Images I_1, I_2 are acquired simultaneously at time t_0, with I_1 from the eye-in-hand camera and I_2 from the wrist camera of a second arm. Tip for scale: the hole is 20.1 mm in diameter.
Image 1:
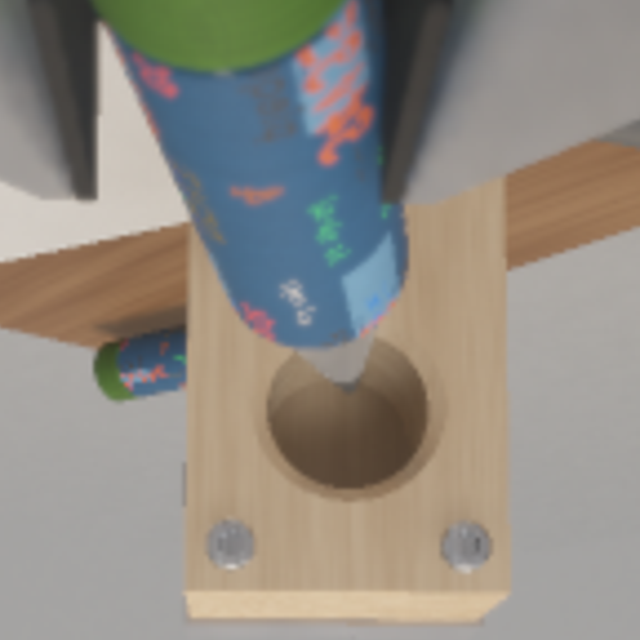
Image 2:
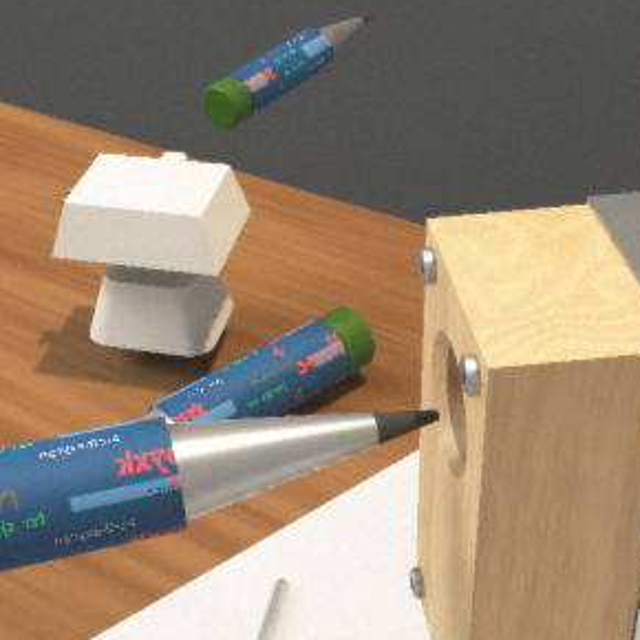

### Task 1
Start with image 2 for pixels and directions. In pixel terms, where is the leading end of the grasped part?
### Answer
(437, 415)

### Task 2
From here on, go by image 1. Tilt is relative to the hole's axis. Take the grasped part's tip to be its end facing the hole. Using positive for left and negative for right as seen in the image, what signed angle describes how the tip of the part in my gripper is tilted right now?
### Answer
-9°

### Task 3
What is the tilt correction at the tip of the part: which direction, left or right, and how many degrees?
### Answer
Left, 9°

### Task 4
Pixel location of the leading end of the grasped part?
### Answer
(349, 386)

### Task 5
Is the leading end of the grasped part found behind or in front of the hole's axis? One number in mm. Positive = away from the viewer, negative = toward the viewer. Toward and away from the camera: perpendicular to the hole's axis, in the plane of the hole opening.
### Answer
1.8

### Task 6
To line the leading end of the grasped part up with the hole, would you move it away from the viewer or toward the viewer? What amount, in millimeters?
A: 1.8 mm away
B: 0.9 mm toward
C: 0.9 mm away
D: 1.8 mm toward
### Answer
D

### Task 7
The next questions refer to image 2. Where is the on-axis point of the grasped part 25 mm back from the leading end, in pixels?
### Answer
(287, 447)

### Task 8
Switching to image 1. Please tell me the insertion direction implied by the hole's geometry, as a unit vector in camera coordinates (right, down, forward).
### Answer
[-0.01, 0.14, 0.99]

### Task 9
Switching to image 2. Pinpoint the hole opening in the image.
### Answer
(448, 404)

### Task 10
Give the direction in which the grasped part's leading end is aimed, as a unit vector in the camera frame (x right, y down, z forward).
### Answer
[0.97, -0.18, 0.16]

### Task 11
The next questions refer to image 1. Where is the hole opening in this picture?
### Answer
(348, 405)

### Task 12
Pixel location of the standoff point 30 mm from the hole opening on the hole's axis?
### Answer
(370, 332)

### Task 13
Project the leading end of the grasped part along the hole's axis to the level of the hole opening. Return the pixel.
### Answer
(348, 390)

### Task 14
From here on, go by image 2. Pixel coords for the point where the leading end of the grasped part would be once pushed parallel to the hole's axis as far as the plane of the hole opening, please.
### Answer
(448, 413)

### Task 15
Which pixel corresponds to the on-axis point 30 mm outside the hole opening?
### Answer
(262, 422)

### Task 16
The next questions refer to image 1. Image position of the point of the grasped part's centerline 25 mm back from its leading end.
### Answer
(331, 320)

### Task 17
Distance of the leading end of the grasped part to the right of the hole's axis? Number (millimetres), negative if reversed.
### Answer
-0.6
